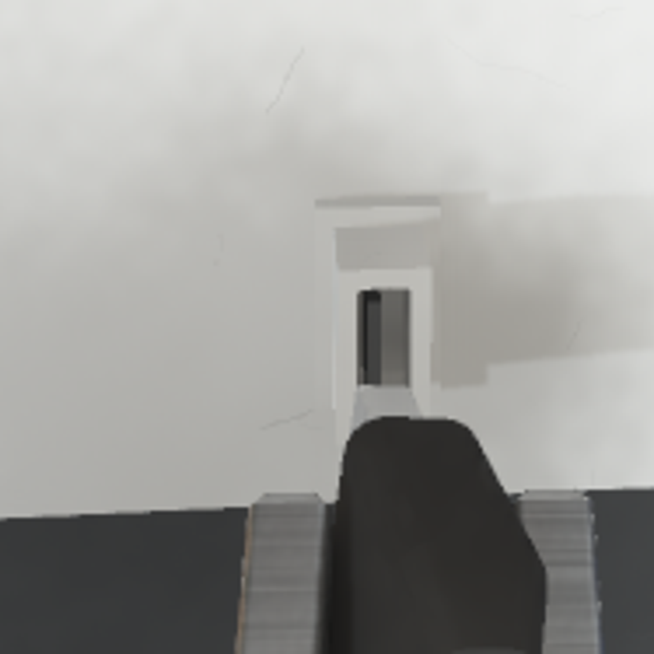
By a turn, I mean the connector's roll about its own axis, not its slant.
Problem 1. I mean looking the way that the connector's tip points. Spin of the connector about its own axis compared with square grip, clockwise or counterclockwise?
Clockwise
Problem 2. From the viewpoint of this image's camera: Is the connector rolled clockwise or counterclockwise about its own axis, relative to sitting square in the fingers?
Clockwise
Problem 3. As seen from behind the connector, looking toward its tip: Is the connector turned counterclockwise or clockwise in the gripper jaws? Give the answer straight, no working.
Clockwise
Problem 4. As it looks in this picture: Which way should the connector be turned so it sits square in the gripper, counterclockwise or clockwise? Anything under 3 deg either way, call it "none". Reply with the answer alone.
Counterclockwise
